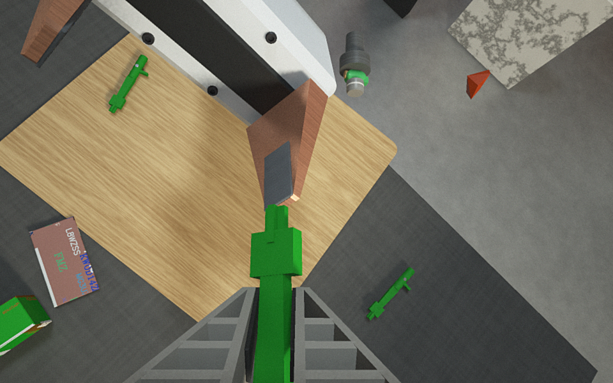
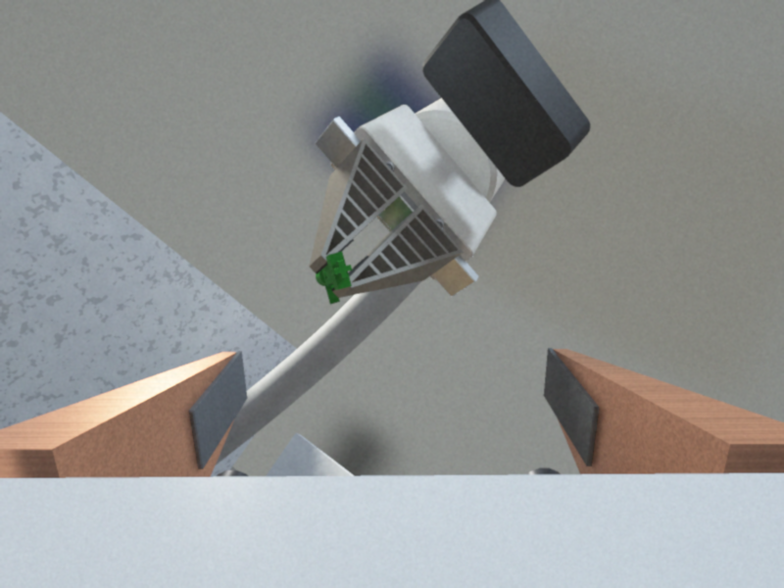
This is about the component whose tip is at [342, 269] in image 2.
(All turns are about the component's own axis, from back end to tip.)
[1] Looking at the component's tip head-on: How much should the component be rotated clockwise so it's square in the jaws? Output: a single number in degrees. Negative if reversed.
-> -27.7

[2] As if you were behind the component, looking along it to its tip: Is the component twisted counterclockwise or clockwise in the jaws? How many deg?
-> Counterclockwise, 27.7 degrees

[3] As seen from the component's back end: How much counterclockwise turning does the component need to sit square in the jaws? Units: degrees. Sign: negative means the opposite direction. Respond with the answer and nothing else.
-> -27.7

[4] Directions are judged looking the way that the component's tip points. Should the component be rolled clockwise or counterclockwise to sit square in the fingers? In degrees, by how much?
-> Clockwise, 27.7 degrees
